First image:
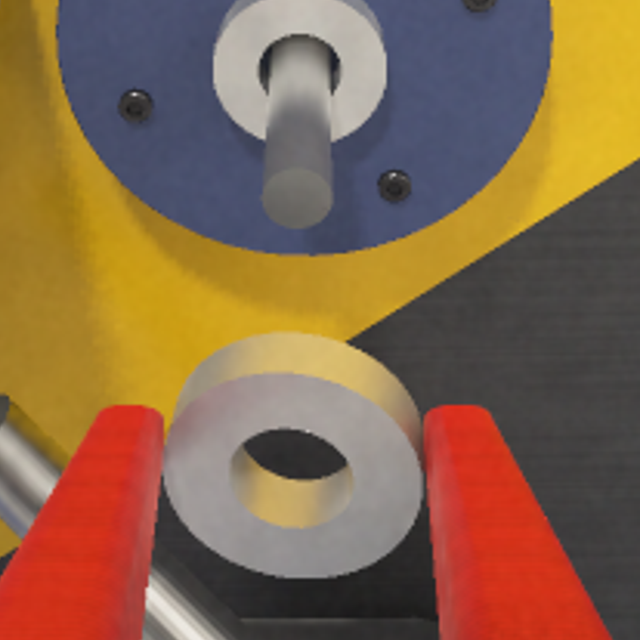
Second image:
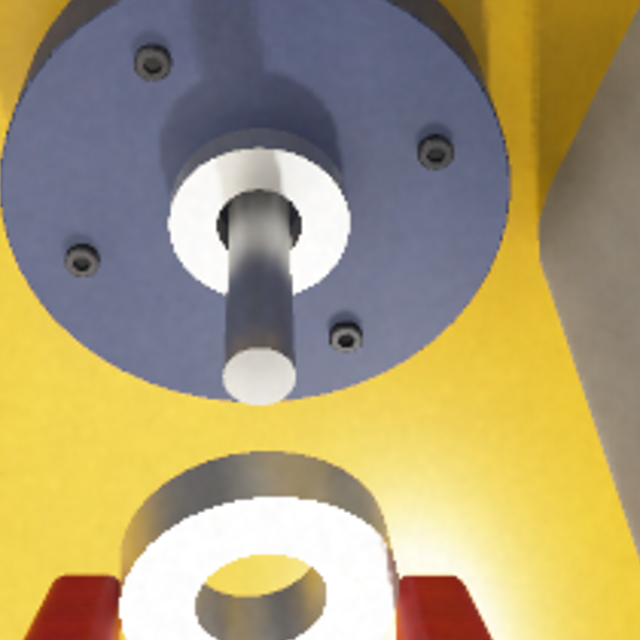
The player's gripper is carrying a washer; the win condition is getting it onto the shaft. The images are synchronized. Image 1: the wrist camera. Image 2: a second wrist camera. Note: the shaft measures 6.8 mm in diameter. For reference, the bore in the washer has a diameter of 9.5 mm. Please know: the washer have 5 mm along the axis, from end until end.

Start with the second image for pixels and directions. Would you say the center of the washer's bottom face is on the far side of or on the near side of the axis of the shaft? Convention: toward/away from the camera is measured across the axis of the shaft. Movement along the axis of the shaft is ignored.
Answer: Near side
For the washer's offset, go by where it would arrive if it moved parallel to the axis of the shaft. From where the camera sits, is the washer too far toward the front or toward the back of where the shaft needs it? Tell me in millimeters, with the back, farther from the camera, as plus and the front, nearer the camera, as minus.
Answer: -4.8 mm
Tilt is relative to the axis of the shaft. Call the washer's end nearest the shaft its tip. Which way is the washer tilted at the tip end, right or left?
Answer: Left
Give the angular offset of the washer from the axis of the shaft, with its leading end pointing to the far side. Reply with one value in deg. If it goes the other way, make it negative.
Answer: 0
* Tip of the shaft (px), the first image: [297, 198]
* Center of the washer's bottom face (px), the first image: [298, 433]
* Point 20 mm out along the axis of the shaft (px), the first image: [294, 338]
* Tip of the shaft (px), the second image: [259, 377]
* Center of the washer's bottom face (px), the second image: [254, 550]
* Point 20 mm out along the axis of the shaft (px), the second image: [259, 542]
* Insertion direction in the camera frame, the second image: [0.00, -0.46, 0.89]
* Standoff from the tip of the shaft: 25.3 mm
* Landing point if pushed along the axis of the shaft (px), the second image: [255, 335]
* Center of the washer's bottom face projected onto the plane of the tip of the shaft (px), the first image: [301, 241]
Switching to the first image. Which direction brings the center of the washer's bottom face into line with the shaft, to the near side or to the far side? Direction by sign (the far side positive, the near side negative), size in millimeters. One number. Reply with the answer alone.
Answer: -4.8
